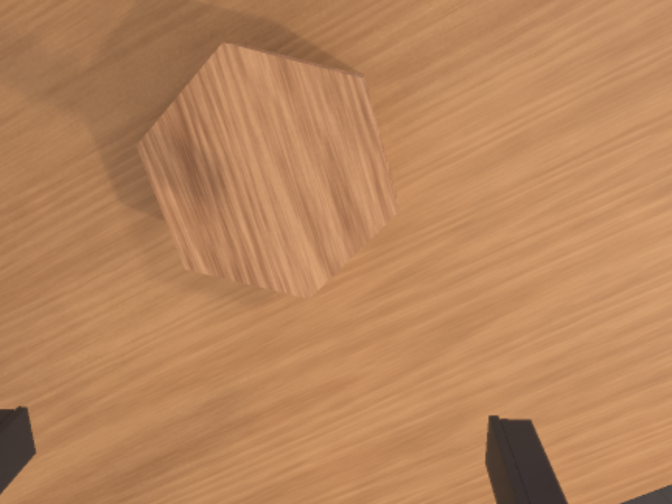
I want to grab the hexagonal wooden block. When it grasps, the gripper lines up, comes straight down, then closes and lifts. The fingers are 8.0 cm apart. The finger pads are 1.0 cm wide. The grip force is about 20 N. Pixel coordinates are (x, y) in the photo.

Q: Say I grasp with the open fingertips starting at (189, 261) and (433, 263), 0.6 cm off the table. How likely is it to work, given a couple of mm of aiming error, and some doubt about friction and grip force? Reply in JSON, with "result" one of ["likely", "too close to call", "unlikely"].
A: {"result": "too close to call"}
